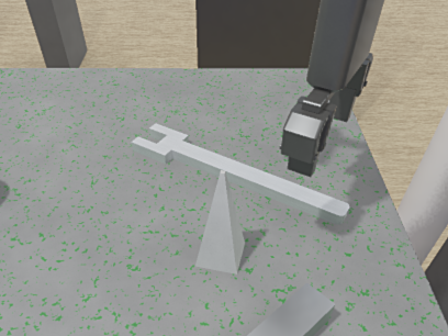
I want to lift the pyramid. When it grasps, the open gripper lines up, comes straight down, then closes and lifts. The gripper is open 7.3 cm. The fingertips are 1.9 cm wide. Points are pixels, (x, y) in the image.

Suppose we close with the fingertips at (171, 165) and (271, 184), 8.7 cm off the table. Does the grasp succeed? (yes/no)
yes
